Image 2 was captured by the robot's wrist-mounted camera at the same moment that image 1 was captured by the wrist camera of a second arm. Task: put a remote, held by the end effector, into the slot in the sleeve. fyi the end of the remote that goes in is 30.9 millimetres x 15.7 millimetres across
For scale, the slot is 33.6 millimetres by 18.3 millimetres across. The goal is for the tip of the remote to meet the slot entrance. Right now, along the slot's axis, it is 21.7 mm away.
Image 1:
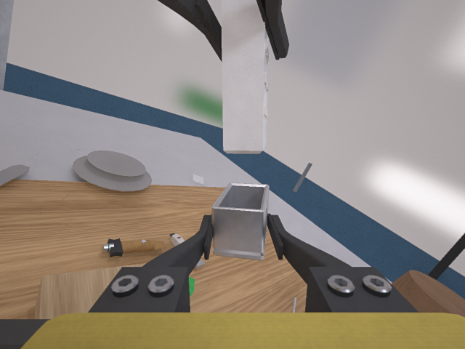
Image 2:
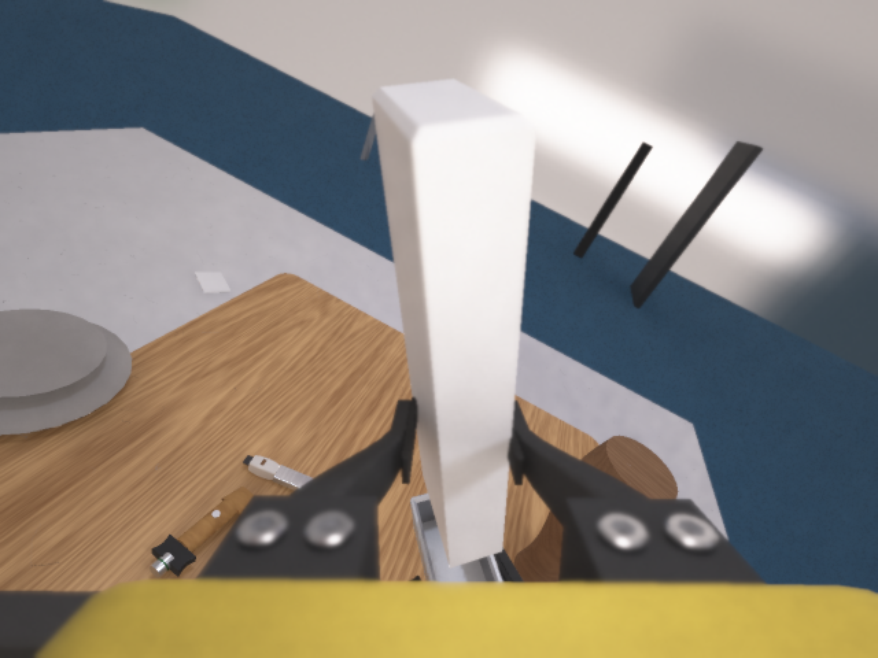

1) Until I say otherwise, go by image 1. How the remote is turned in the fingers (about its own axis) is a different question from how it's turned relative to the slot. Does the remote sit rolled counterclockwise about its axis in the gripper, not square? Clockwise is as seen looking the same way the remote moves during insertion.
yes
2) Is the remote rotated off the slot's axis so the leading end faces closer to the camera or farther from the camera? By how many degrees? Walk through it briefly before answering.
Leading end at (247,150)
50 mm back along its center line: (247,31)
If it were straight, that would be at (248,28)
The difference has a component of 2.5 px farther from the camera
At about 0.87 px/mm, that's 2.5 / 0.87 = 2.9 mm
Its tail end leans asin(2.9 / 50) = 3° that way, so its leading end points closer to the camera
Answer: 3° closer
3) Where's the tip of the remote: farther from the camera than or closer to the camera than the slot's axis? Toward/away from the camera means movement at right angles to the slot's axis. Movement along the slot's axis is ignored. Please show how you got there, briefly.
Image 1: leading end at (247,150), slot at (244,194)
Image 2: leading end at (459,512), slot at (453,539)
Let g be the gap along the axis, d the offset away from image 1's camera, and s the offset to the right in image 1
s ≈ 1.4 mm
In image 1 it looks 20.0 mm out along the axis: 0.95 g + 0.33 d = 20.0
In image 2 it looks 7.5 mm out along the axis: 0.39 g + 0.84 d + 0.38 s = 7.5
Solving: g = 21.7 mm, d = -1.8 mm
Answer: closer
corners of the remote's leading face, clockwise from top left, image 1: (227,153), (238,148), (263,148), (259,153)
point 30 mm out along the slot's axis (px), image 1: (244,132)
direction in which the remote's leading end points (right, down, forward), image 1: [0.01, 0.98, 0.19]
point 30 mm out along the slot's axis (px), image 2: (453,496)
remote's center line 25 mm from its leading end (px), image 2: (457,465)
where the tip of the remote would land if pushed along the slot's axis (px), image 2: (459,542)
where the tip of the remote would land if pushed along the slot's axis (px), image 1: (246,195)
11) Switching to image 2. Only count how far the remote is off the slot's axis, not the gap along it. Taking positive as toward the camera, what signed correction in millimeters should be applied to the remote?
-0.9 mm
